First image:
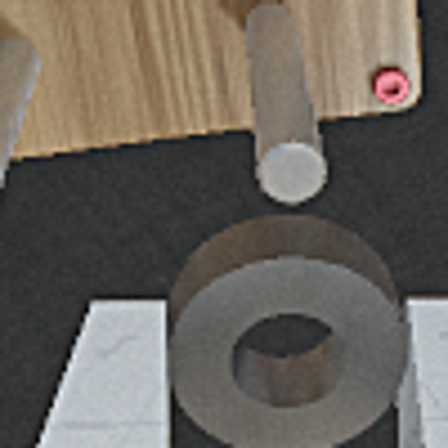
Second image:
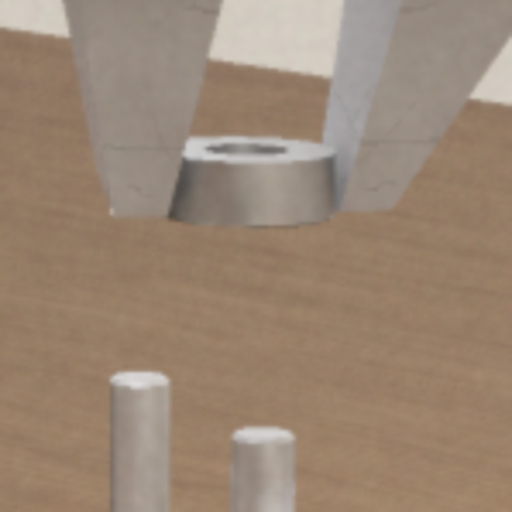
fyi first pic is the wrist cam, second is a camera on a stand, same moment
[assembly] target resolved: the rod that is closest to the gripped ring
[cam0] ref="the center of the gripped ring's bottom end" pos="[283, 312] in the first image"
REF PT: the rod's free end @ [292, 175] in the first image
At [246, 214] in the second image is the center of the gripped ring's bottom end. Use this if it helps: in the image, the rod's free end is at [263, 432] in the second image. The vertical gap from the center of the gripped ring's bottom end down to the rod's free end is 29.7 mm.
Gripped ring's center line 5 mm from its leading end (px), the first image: [286, 340]
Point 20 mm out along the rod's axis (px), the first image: [303, 258]
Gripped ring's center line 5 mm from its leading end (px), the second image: [246, 176]
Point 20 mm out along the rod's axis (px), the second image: [264, 285]
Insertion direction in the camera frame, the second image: [-0.04, 0.97, 0.23]
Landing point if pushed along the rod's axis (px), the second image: [244, 434]
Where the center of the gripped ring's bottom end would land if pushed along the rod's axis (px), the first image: [269, 180]
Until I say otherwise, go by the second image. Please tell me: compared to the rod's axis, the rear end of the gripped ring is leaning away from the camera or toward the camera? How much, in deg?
0°
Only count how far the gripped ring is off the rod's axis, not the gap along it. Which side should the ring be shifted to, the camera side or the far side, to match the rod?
The far side, 1.5 mm.
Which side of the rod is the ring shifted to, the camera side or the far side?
The camera side, 1.5 mm.
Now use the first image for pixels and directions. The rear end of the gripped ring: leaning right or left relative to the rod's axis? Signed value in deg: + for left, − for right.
0
